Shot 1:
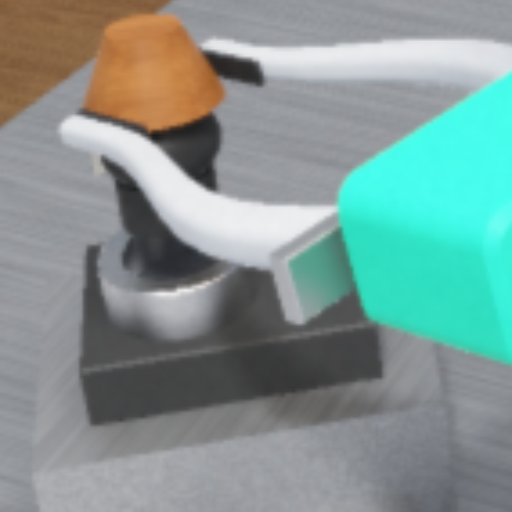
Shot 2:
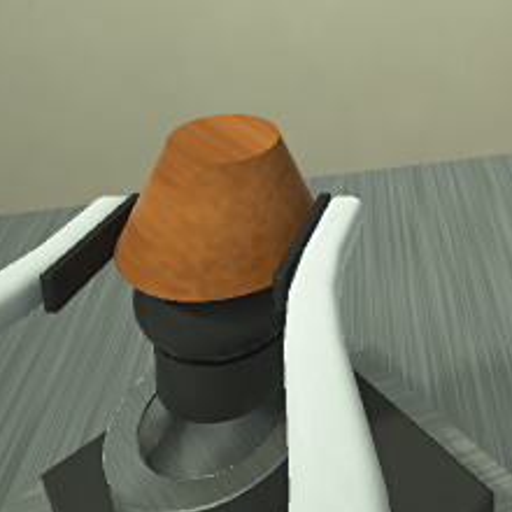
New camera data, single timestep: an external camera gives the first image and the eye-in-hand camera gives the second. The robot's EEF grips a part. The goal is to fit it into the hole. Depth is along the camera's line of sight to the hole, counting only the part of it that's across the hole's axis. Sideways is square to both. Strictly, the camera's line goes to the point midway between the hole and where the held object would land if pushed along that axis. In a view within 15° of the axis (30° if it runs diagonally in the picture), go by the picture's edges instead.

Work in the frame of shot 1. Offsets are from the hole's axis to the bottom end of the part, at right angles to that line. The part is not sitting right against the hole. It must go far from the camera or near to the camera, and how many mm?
Near to the camera, by 3.5 mm.
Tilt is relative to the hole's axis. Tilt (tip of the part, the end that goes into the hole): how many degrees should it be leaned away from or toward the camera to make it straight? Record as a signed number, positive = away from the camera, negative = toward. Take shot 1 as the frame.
7°
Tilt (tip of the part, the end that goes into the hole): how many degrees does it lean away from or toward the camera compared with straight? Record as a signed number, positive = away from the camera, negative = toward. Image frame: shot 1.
-7°
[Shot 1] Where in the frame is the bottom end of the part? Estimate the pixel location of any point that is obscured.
[171, 217]
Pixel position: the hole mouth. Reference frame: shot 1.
[175, 248]
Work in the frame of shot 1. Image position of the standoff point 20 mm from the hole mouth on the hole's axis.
[163, 182]
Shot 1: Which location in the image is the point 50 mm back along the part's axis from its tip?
[143, 38]
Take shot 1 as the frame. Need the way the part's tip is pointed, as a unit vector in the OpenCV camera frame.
[0.08, 0.95, 0.31]
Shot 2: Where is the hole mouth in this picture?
[214, 408]
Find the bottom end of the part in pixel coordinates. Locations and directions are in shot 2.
[226, 371]
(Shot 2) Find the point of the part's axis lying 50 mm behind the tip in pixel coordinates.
[224, 151]
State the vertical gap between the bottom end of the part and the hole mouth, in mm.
7.1 mm
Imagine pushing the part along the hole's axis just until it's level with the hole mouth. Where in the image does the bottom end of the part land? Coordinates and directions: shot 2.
[231, 396]
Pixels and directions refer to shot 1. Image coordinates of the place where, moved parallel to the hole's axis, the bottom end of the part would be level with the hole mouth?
[175, 241]
